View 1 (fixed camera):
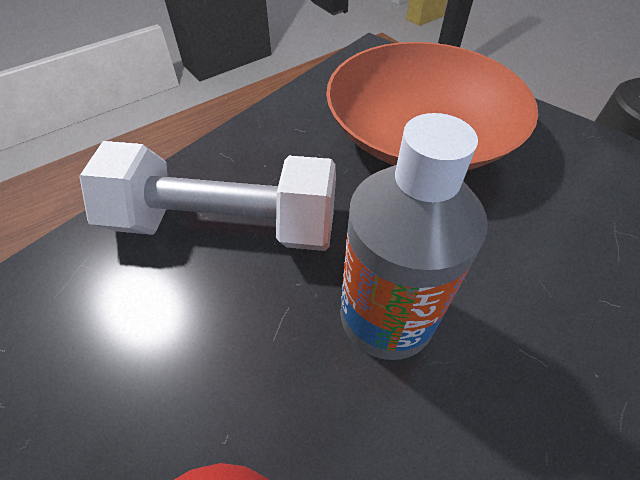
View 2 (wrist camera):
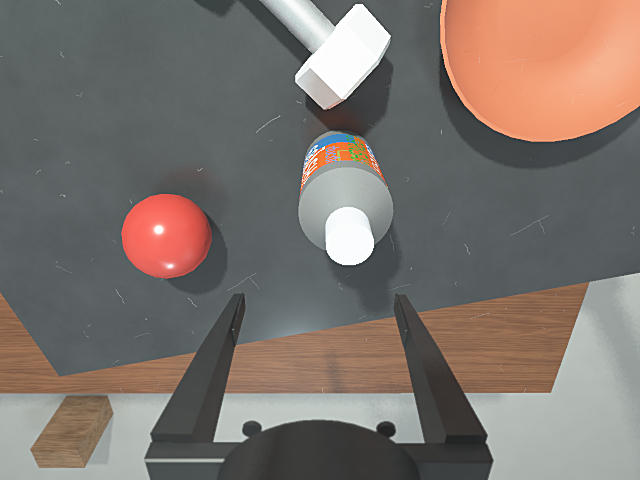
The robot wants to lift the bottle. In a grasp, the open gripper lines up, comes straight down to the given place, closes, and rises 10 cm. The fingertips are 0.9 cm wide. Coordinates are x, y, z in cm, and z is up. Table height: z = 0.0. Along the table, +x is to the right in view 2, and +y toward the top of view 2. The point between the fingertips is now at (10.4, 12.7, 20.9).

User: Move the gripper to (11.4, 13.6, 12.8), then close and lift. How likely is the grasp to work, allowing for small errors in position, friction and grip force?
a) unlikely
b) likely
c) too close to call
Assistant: c

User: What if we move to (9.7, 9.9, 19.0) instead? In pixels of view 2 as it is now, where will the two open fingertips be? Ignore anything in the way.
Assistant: (243, 323) and (371, 323)

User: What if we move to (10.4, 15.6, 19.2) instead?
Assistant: (245, 227) and (393, 228)

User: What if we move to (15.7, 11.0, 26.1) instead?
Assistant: (372, 423) and (558, 424)

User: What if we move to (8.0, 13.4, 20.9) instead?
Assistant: (191, 287) and (343, 287)

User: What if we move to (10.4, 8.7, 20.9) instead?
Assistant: (251, 365) and (387, 366)

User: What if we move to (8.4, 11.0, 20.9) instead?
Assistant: (206, 329) and (350, 330)

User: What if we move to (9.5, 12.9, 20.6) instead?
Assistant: (227, 292) and (375, 292)

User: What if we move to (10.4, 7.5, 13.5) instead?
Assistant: (269, 298) and (370, 298)
